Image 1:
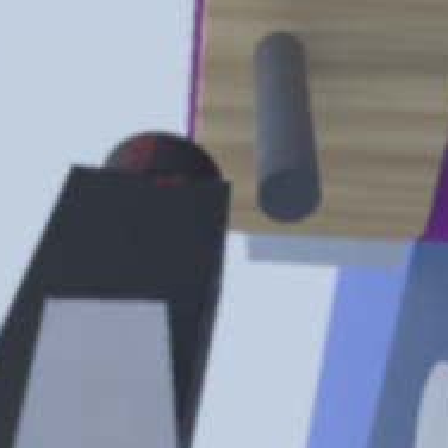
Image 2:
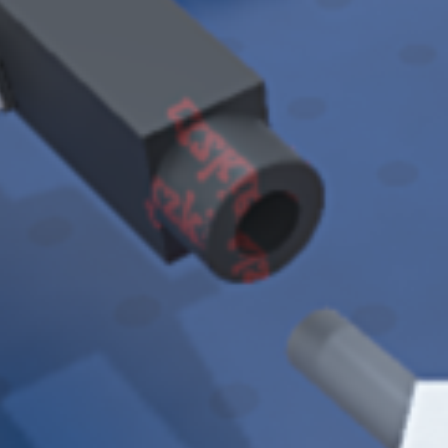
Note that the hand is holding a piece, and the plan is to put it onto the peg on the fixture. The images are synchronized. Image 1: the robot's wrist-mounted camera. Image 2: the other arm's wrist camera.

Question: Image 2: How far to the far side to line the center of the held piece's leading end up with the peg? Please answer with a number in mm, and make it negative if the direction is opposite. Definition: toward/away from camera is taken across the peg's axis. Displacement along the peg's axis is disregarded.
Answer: 18.3
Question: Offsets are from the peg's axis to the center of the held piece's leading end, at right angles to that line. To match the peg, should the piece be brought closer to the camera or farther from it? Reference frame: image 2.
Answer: Farther
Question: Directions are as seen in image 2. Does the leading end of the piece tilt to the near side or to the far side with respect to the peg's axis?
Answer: far side
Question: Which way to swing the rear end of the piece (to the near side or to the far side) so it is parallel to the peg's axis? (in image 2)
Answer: far side
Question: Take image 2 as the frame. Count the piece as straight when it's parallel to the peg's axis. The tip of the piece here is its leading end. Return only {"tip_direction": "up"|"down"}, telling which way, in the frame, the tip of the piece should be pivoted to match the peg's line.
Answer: {"tip_direction": "up"}
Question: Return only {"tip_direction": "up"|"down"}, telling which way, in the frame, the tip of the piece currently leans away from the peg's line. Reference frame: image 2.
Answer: {"tip_direction": "down"}
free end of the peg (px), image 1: (289, 196)
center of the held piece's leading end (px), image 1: (162, 187)
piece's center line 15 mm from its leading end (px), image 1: (145, 241)
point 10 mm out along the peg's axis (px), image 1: (291, 231)
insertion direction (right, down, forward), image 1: [0.05, -0.66, 0.75]
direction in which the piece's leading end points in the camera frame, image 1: [0.16, -0.65, 0.75]
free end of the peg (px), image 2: (315, 339)
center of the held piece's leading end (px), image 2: (267, 224)
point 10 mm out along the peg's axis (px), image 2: (274, 304)
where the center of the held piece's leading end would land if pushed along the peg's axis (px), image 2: (283, 236)
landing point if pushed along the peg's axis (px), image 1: (163, 176)
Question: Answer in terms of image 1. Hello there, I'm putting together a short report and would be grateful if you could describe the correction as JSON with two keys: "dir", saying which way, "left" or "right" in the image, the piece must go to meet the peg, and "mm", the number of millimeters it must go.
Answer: {"dir": "right", "mm": 19.6}
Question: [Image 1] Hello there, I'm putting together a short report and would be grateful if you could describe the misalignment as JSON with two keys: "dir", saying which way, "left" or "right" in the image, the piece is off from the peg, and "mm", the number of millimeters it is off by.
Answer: {"dir": "left", "mm": 19.6}
